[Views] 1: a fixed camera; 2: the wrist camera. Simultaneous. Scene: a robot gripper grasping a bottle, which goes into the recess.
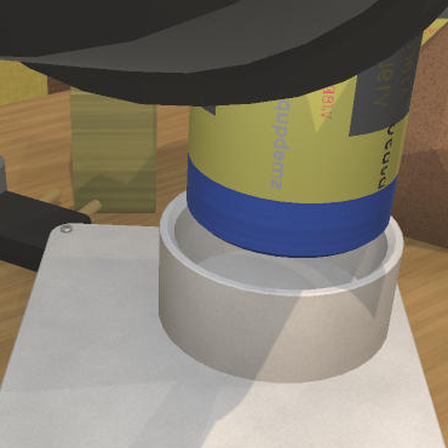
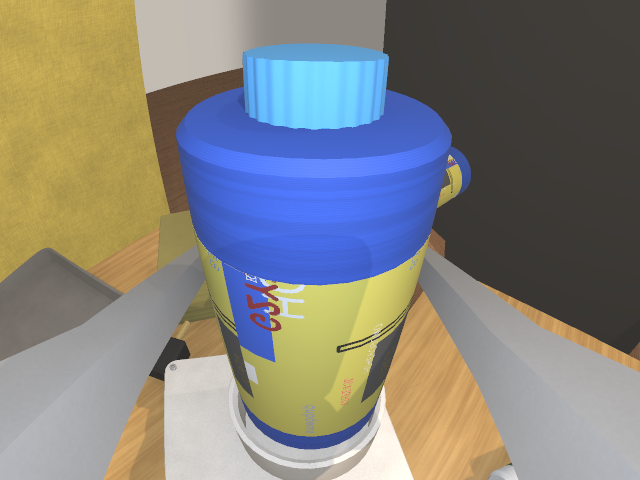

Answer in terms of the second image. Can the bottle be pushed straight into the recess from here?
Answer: Yes. It's lined up and straight, so slide it straight in.
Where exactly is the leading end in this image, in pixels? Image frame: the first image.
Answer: [287, 208]
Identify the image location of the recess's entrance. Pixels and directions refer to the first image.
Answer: [281, 226]
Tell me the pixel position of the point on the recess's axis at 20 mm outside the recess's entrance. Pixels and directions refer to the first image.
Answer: [287, 164]
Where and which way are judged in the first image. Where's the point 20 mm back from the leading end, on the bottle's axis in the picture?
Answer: [294, 144]
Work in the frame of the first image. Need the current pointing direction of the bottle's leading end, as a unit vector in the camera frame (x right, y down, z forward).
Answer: [-0.04, 0.84, 0.54]
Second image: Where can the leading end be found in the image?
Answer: [309, 387]
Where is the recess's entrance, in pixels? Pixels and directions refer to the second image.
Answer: [306, 393]
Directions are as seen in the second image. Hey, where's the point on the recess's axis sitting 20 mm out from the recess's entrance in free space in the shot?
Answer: [306, 370]
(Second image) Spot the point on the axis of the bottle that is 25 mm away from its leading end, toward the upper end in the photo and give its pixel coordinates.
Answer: [310, 356]
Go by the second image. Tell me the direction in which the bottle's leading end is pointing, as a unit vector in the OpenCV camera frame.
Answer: [-0.02, 0.79, 0.61]
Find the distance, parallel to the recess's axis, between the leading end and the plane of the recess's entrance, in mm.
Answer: 6.8 mm
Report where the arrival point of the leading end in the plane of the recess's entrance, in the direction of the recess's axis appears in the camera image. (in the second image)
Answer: [309, 394]
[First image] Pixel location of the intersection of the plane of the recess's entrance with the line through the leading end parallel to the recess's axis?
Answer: [285, 229]
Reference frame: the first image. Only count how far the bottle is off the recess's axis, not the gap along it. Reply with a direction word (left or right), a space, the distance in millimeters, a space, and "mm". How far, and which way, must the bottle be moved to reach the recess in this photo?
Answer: left 1.3 mm
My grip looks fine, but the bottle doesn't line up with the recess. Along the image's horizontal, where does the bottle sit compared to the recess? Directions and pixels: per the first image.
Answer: To the right of it.
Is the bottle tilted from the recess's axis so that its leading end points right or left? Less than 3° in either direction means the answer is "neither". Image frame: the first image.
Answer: neither
